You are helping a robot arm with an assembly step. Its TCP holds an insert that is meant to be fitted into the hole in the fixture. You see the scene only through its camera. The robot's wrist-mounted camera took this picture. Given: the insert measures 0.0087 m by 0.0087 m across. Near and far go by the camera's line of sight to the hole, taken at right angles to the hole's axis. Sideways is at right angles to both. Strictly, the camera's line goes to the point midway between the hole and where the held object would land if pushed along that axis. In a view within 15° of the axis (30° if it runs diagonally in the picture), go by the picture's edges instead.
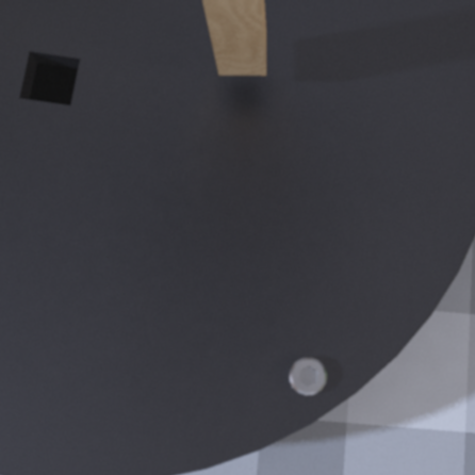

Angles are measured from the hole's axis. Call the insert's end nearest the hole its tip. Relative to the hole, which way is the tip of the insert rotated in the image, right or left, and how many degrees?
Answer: Right, 2 degrees
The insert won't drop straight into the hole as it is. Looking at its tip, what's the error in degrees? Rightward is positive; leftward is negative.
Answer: +2°
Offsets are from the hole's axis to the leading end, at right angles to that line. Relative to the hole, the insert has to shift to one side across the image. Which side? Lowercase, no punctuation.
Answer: left
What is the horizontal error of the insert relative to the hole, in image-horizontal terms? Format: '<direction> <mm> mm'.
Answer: right 35.8 mm
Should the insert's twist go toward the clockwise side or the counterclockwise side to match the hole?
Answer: clockwise
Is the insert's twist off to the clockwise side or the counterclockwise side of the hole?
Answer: counterclockwise
